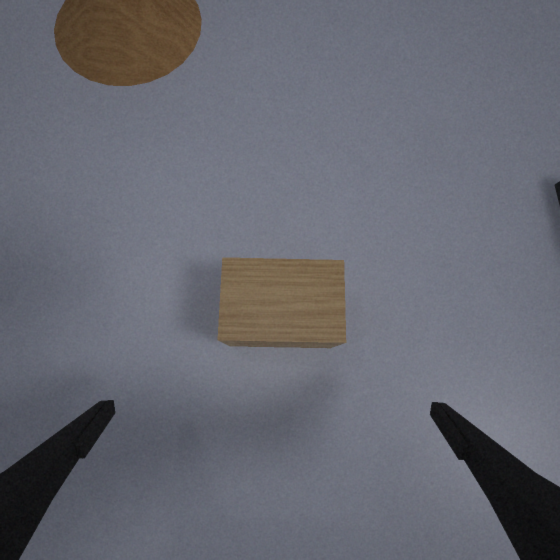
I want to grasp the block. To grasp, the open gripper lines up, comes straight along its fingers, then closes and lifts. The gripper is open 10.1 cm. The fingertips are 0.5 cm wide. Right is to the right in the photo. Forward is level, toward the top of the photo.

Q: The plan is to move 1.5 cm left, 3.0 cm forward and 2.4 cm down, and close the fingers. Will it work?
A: Yes.

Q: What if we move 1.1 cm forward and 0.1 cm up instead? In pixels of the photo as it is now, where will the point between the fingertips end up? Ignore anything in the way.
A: [273, 372]

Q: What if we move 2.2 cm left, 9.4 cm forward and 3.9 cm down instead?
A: [230, 194]

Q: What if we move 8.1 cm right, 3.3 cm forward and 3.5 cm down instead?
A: [457, 318]

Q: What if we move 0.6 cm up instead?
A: [273, 410]

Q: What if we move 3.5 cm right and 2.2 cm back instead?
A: [387, 481]

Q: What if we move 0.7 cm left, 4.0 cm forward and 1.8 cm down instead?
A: [255, 295]
